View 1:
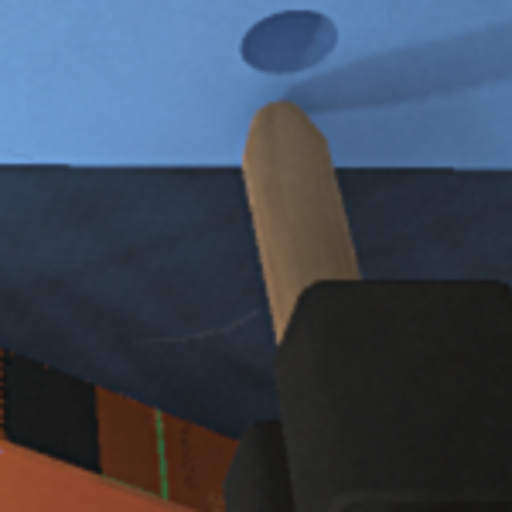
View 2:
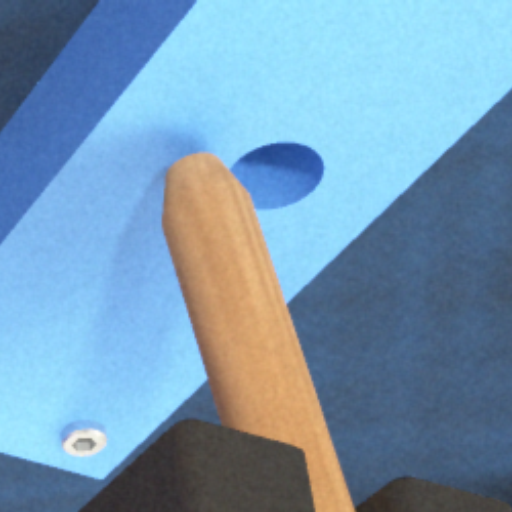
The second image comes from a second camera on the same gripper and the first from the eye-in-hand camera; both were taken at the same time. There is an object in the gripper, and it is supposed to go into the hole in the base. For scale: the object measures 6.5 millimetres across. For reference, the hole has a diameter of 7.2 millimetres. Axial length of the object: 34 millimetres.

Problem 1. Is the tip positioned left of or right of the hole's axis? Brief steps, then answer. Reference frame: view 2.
Tip at x=193, y=171, hole at x=274, y=176
Gap along the axis ≈ 1.7 mm
Pushed straight in, it lands at x=190, y=154
Its miss has a component of 79.4 px left
Scale that way ≈ 14.06 px/mm
Offset = 79.4 / 14.06 = 5.6 mm
So: left
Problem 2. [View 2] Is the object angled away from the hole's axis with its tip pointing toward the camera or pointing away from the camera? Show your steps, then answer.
If it were straight, the object would be seen about 47° from end-on
It's seen about 54° from end-on
Its back end leans 54 - 47 = 7° away from the camera, so its tip points toward the camera
So: toward
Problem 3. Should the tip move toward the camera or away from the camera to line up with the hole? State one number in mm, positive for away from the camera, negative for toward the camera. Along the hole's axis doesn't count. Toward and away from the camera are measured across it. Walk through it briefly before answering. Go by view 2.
View 2: tip at x=193, y=171, hole at x=274, y=176
View 1: tip at x=277, y=121, hole at x=289, y=42
Let g be the gap along the axis, d the offset away from view 2's camera, and s the offset to the right in view 2
s ≈ -5.6 mm
In view 2 it looks -1.7 mm out along the axis: 0.74 g + 0.67 d + 0.02 s = -1.7
In view 1 it looks 5.8 mm out along the axis: 0.76 g - 0.26 d - 0.59 s = 5.8
Solving: g = 1.8 mm, d = -4.4 mm
So: 4.4
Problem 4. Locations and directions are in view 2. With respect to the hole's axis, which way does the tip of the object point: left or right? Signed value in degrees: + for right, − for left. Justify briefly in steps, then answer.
Tip at x=193, y=171
20 mm back along its center line: x=264, y=398
If it were straight, that would be at x=225, y=388
The difference has a component of 36.8 px right
At about 15.22 px/mm, that's 36.8 / 15.22 = 2.4 mm
Its back end leans asin(2.4 / 20) = 7° that way, so its tip points left
So: -7
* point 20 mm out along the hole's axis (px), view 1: x=319, y=261
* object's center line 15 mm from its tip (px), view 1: x=308, y=258
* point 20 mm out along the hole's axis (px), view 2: x=312, y=389
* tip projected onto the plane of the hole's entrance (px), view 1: x=275, y=104
